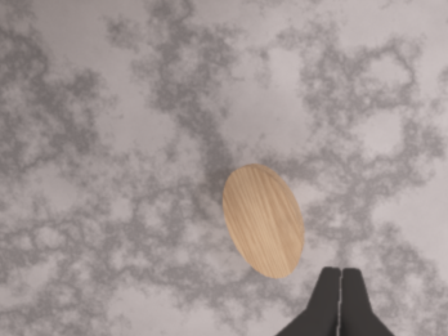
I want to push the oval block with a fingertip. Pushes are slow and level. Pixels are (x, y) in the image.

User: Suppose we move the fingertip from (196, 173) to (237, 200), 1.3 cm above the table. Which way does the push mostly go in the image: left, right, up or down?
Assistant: right

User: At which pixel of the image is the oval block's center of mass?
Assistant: (265, 219)

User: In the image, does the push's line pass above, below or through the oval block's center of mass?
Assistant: Through it

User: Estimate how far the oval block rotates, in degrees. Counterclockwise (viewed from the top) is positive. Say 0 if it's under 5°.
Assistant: 0
